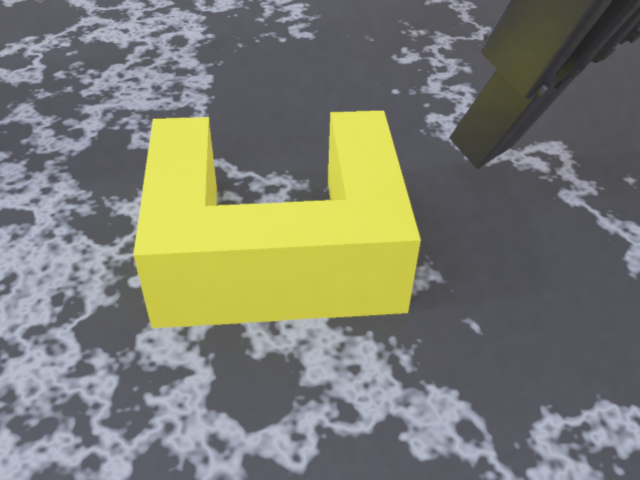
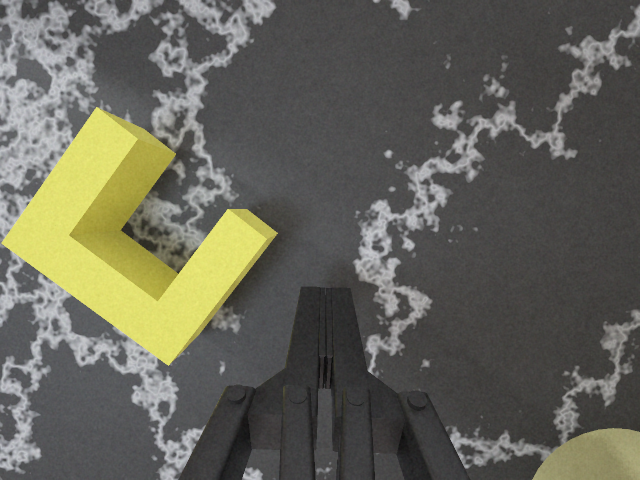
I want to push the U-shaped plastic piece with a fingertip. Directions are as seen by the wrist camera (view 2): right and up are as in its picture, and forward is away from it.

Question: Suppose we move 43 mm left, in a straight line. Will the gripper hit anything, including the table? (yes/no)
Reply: yes
